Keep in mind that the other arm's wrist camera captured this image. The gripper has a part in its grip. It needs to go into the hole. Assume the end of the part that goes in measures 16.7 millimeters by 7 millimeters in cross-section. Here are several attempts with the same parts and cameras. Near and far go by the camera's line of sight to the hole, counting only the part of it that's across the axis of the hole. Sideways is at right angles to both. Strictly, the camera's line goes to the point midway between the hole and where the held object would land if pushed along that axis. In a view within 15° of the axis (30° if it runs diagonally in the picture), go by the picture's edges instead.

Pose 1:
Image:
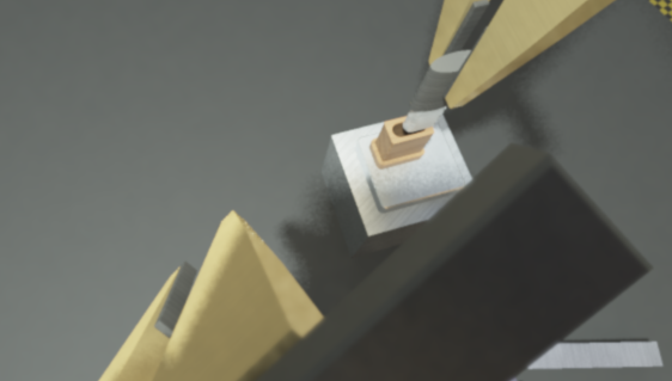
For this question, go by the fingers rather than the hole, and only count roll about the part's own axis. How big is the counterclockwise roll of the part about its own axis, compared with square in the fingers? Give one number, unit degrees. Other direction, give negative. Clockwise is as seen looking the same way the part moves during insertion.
0
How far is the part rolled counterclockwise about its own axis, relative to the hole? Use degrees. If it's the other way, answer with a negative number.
0

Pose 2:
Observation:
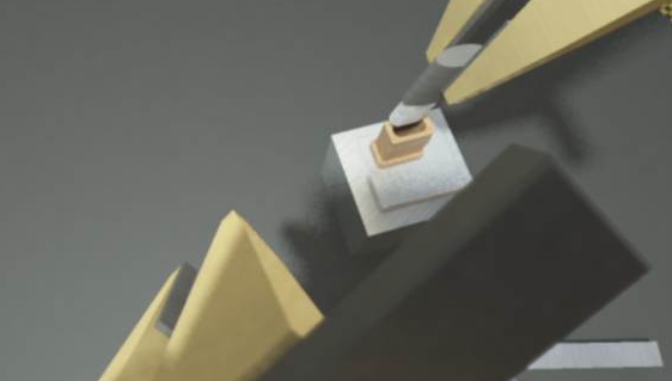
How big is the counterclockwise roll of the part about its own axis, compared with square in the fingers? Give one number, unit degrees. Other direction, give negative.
0
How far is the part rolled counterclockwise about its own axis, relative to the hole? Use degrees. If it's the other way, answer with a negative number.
3

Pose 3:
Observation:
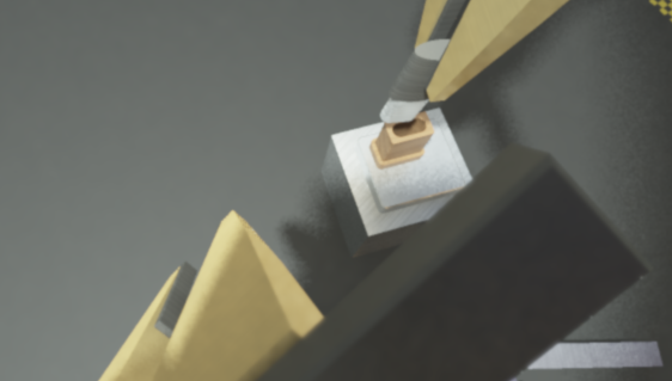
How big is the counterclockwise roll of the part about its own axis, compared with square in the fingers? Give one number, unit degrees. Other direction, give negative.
0
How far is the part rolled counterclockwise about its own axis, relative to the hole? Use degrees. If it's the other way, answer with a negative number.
-8

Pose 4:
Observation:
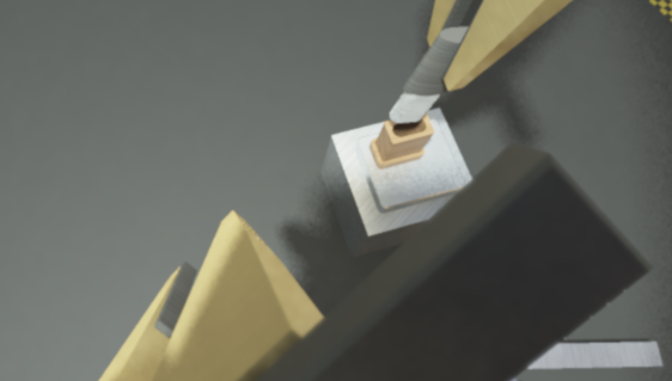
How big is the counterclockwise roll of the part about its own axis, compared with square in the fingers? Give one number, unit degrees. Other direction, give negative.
-1
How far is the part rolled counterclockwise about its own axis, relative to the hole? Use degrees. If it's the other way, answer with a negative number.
-2

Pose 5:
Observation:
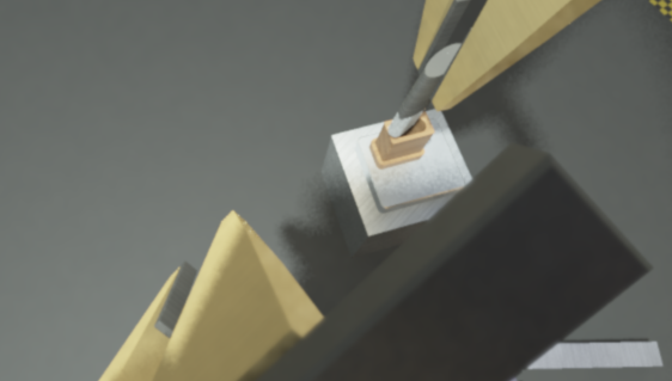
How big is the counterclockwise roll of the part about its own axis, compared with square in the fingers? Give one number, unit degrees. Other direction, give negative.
25
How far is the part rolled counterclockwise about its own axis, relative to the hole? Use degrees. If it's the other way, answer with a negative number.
25

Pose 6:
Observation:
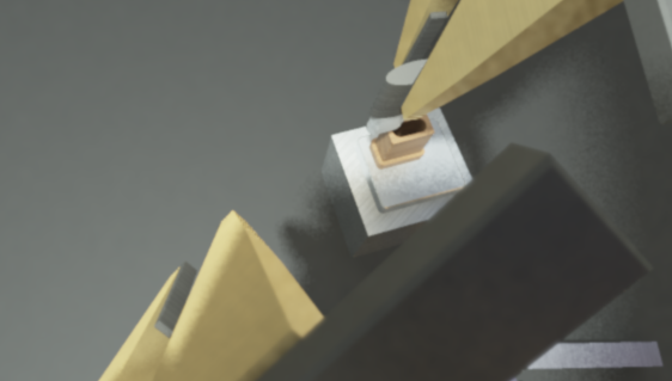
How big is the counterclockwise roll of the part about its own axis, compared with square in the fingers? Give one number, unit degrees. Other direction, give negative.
11
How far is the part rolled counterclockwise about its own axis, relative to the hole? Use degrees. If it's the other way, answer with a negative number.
0
